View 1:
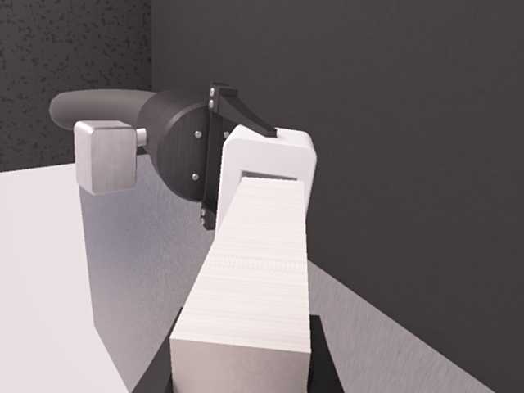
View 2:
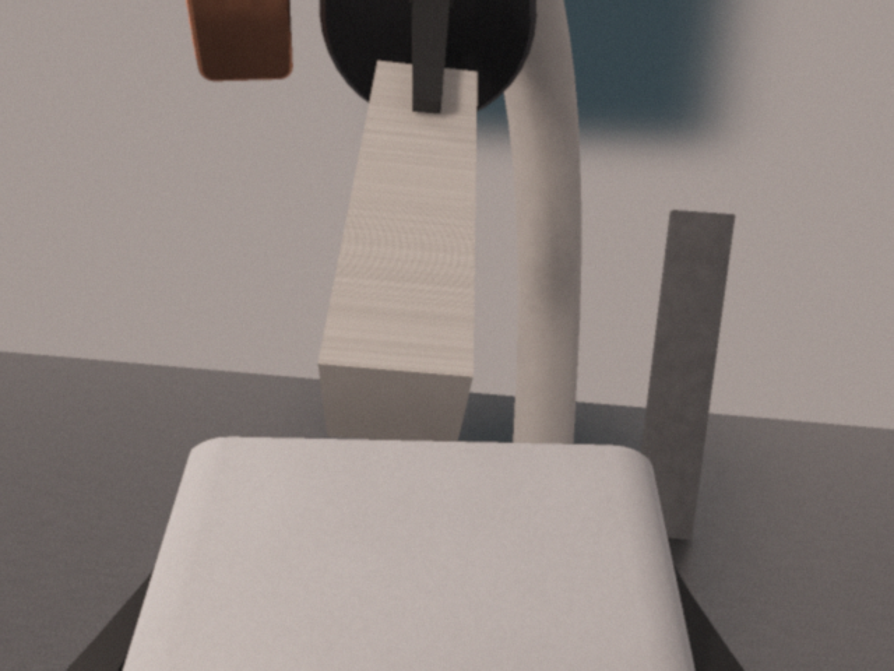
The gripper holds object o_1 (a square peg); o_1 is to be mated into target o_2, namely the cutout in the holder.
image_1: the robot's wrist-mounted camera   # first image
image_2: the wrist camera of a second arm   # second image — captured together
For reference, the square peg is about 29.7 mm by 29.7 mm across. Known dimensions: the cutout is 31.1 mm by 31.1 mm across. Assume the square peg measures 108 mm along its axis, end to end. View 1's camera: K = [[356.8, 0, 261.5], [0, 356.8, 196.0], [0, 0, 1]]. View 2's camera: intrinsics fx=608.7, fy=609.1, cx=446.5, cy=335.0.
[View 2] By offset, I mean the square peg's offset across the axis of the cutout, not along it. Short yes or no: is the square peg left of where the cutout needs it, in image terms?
Yes
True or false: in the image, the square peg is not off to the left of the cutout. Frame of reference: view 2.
False
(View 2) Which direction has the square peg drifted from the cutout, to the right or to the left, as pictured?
It has drifted to the left.
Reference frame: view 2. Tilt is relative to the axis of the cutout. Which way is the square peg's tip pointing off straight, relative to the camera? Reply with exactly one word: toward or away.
away
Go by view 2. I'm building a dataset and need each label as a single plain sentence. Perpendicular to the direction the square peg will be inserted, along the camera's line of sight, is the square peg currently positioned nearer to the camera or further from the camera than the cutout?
It is positioned further from the camera.
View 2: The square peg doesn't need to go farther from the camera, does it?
No, it doesn't.
